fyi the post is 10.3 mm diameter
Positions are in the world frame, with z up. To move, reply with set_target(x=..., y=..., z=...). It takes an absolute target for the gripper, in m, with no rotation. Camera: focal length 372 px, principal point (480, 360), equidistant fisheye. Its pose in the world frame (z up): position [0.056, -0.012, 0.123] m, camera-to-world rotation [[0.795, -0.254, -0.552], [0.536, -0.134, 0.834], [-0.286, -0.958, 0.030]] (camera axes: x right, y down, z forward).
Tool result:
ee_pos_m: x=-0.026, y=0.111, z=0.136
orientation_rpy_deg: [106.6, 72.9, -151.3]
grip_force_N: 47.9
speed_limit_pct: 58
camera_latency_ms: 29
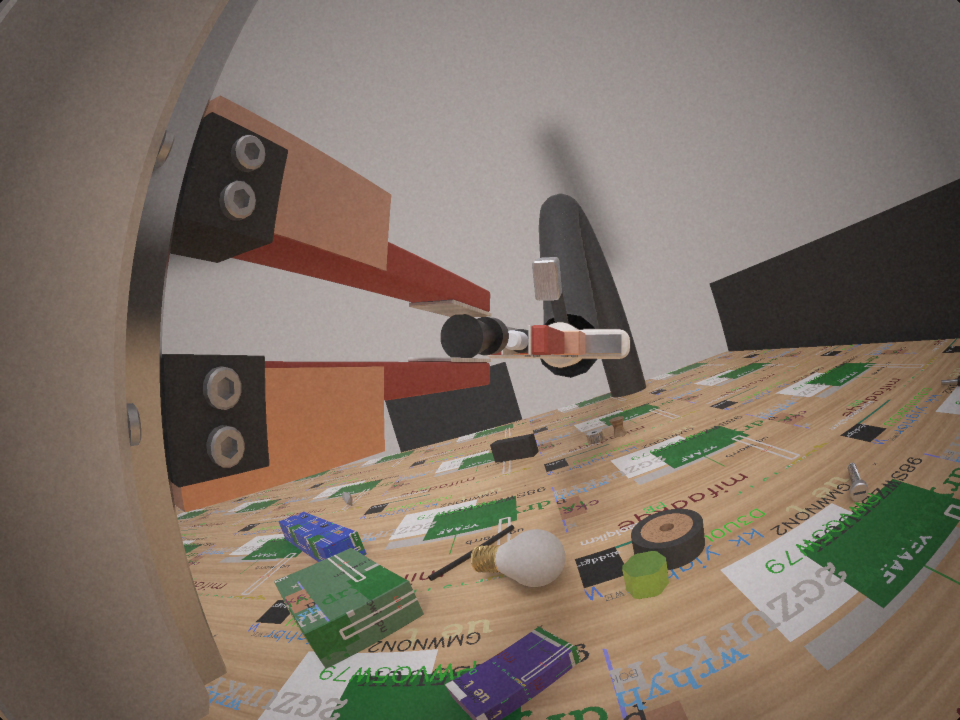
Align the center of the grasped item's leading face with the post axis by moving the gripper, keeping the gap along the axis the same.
set_target(x=-0.025, y=0.111, z=0.135)
